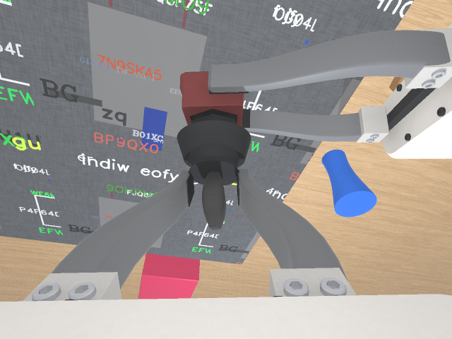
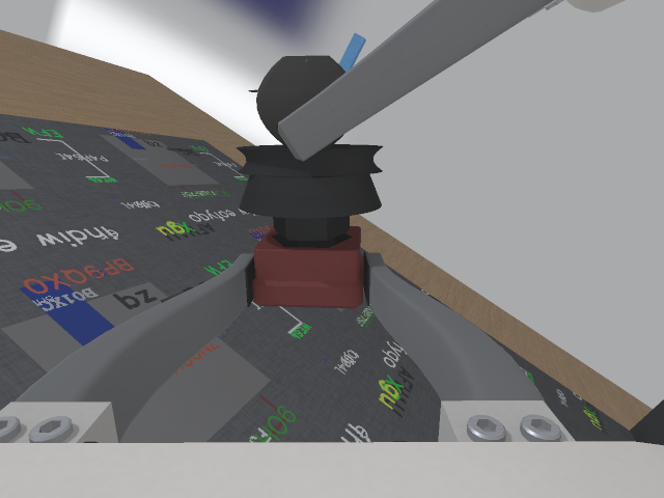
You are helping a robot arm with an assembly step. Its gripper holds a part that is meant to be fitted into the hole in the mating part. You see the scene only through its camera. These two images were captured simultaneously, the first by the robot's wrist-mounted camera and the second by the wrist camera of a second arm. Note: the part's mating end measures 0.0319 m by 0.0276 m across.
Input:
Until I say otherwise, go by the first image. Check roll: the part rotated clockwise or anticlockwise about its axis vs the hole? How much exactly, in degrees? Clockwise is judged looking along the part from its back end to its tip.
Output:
0 deg

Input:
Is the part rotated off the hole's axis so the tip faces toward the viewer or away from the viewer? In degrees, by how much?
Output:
0 deg

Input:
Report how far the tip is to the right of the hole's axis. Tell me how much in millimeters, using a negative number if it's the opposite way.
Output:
0

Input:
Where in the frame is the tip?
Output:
(214, 125)

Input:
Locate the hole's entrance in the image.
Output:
(214, 121)

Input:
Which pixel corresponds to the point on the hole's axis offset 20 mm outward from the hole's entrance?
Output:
(214, 150)

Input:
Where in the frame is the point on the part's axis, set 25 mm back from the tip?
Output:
(214, 161)

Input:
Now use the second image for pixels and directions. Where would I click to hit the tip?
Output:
(311, 231)

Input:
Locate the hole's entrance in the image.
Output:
(311, 236)

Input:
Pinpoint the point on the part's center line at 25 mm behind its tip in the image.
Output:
(309, 170)

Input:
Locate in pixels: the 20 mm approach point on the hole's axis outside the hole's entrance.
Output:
(310, 189)

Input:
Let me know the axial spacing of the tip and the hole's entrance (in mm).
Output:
2

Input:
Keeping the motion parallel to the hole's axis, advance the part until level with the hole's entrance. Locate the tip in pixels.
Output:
(311, 236)

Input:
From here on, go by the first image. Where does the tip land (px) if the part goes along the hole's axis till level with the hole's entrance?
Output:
(214, 121)

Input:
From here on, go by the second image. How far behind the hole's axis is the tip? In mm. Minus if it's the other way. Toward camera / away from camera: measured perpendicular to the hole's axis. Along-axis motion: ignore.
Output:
0
